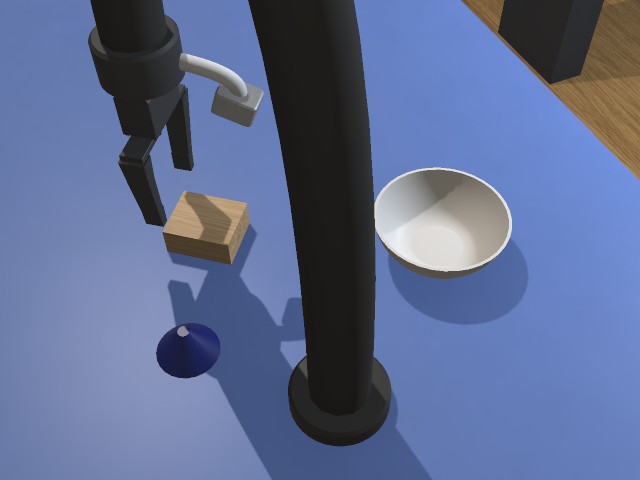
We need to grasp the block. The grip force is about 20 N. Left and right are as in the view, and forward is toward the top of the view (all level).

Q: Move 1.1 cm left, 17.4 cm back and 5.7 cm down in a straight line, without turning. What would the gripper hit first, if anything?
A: The cone
